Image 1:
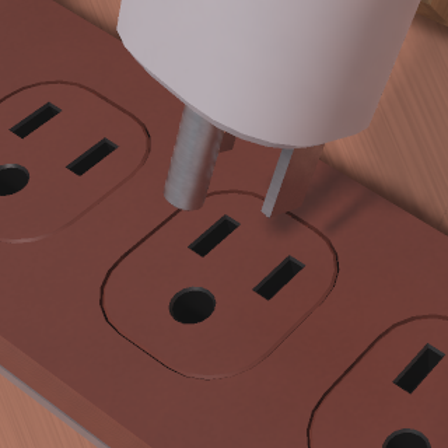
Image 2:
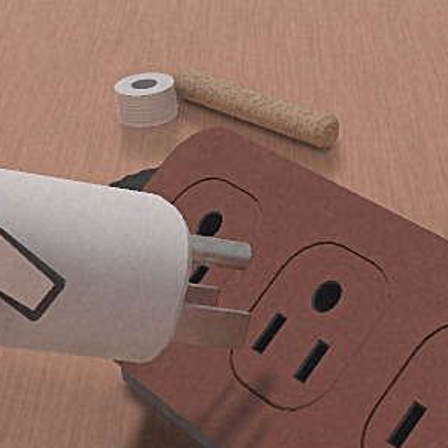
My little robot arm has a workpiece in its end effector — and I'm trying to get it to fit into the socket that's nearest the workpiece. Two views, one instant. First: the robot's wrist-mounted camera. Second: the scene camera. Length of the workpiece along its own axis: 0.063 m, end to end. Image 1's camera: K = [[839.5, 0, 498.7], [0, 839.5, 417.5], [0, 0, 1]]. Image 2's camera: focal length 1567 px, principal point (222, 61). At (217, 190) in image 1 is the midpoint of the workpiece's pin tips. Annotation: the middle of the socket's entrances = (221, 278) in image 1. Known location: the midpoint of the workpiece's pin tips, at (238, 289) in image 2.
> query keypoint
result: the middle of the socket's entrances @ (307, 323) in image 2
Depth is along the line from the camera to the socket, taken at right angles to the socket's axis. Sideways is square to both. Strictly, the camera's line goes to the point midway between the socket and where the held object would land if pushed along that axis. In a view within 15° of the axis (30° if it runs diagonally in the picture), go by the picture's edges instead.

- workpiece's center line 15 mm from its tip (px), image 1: (248, 87)
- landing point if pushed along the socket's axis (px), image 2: (291, 334)

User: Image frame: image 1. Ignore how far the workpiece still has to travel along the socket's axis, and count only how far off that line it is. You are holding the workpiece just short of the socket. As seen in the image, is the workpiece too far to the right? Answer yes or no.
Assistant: Yes
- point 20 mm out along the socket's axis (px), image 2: (241, 267)
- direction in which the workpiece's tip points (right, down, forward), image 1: [-0.45, 0.64, 0.63]
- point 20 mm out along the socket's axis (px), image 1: (183, 179)

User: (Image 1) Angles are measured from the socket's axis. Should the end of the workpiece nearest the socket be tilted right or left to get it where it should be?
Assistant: right
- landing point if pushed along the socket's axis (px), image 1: (244, 269)
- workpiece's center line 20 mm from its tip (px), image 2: (132, 274)

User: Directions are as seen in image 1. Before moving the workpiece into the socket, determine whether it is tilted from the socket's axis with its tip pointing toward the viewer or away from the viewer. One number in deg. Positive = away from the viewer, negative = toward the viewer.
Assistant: -6

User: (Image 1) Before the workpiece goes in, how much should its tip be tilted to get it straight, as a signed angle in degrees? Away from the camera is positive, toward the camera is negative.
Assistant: +6°

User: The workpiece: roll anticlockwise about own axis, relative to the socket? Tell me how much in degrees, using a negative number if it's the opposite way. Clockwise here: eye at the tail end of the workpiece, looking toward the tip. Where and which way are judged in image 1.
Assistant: -1

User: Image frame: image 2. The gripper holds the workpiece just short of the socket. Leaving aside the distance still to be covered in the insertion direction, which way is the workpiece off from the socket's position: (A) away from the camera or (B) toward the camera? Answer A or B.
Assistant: A

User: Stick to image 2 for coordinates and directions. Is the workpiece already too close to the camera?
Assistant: No
